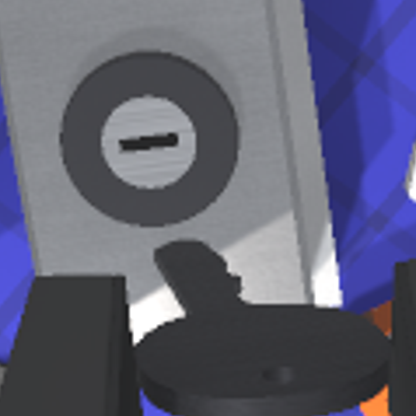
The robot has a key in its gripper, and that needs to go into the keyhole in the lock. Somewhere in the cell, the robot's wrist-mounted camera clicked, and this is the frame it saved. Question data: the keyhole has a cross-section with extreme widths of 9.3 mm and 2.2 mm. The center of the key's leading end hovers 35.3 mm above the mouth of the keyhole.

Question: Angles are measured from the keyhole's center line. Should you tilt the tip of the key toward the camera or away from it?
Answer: toward

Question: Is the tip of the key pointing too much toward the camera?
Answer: No

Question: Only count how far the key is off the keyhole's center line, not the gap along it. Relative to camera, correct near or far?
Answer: Near

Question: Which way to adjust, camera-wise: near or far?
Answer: Near.
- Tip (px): x=183, y=246
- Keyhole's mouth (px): x=149, y=142
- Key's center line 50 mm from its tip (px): x=283, y=388
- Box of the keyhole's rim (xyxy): [118, 132, 179, 153]
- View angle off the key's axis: 20°
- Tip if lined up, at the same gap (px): x=133, y=209
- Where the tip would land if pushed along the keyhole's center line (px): x=190, y=173
